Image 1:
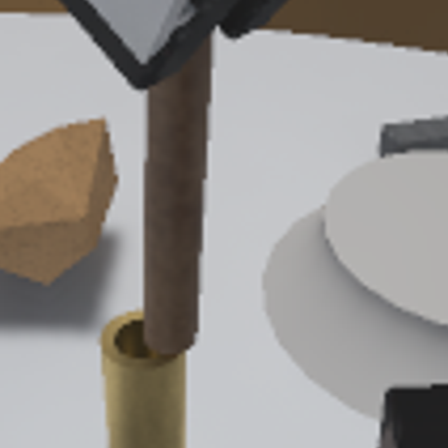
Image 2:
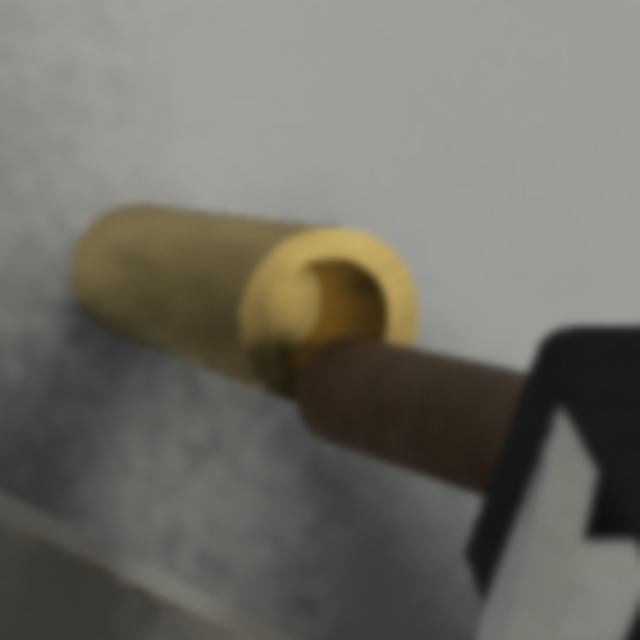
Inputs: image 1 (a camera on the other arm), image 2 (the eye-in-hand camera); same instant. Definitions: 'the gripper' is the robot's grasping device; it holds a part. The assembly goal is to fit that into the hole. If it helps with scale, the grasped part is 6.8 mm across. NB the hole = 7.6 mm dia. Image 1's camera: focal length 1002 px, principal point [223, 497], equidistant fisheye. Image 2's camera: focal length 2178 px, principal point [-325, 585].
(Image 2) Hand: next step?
Swing the part's tail end 2.3 deg towards the camera, pivoting on its tip. Move the part 3.9 mm up in the image and 1.8 mm towards the camera. Then slide it straight in.
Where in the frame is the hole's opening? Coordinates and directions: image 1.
[143, 338]
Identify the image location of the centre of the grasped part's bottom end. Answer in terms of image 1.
[170, 336]
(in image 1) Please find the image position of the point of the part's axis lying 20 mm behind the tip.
[174, 202]
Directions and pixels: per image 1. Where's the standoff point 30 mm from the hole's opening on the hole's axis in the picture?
[138, 140]
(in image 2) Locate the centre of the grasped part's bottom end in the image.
[349, 390]
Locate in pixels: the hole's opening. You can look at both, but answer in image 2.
[329, 318]
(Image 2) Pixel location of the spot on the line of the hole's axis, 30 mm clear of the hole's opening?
[527, 368]
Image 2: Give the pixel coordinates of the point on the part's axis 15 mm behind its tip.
[452, 419]
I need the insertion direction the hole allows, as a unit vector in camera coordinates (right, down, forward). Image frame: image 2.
[-0.03, -0.20, 0.98]
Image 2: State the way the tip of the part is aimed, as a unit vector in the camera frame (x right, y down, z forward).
[-0.07, -0.19, 0.98]
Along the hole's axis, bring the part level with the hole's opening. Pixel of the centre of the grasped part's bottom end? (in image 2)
[335, 386]
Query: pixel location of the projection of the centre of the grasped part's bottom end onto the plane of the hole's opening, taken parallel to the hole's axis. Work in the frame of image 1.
[170, 351]
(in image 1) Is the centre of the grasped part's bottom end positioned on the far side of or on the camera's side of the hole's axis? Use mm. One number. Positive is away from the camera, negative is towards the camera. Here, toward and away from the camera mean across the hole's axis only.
-2.5
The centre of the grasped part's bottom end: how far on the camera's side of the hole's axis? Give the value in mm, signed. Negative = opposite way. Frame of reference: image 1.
2.5
